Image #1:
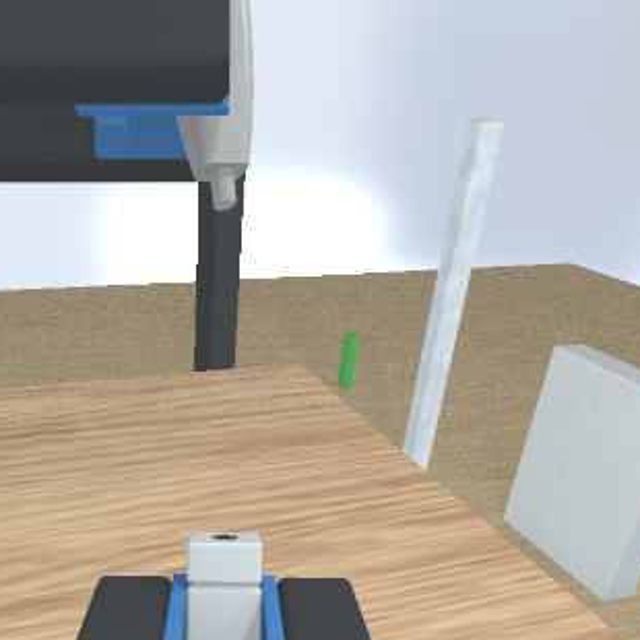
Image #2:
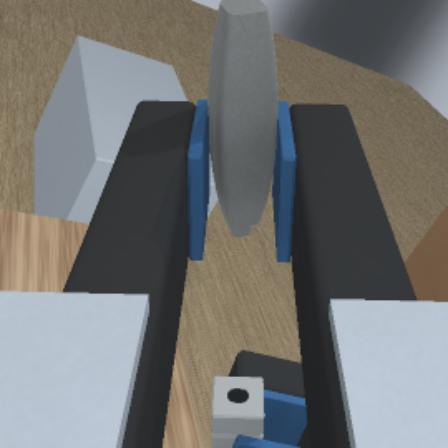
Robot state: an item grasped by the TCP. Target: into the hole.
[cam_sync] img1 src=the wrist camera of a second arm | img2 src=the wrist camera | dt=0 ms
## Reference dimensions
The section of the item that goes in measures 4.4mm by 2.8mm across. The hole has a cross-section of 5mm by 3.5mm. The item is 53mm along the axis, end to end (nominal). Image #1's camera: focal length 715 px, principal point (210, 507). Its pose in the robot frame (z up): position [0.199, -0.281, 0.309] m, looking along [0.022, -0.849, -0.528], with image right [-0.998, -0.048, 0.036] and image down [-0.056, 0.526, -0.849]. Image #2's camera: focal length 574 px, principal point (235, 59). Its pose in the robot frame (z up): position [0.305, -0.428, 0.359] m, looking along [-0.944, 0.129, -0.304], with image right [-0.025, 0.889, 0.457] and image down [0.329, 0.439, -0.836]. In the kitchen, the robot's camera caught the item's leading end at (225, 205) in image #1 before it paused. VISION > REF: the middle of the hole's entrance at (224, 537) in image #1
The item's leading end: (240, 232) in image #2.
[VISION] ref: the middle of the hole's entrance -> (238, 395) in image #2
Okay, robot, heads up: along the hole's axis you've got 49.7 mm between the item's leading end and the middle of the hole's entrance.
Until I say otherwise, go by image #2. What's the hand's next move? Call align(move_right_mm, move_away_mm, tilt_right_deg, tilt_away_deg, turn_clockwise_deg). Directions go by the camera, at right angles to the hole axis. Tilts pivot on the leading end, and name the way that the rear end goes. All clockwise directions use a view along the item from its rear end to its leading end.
align(0.0, 0.3, 0, 7, 21)

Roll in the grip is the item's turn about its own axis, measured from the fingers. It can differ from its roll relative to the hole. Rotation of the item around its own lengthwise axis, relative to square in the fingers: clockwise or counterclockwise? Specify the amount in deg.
Counterclockwise, 21°
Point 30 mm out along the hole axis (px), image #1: (226, 340)
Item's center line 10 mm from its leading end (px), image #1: (217, 135)
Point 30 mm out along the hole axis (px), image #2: (239, 301)
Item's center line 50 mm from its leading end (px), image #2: (243, 19)
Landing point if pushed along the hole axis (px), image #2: (237, 396)
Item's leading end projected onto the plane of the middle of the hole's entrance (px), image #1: (222, 537)
